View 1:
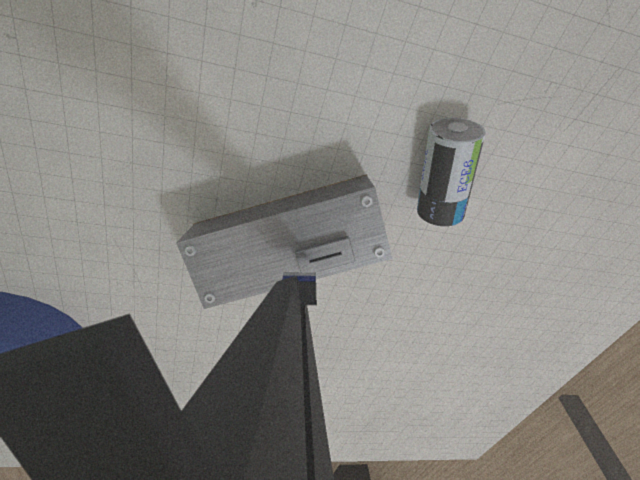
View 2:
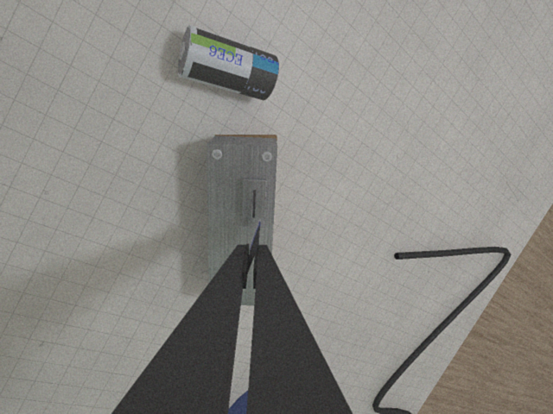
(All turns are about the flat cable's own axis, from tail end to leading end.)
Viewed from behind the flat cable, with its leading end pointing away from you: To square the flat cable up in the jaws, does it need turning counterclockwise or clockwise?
Counterclockwise
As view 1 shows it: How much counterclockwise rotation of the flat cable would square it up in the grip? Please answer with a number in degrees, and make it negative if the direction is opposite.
19
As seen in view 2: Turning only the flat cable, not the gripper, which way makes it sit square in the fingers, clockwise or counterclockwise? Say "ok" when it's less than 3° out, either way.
Counterclockwise
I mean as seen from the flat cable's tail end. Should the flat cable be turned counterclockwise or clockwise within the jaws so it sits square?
Counterclockwise
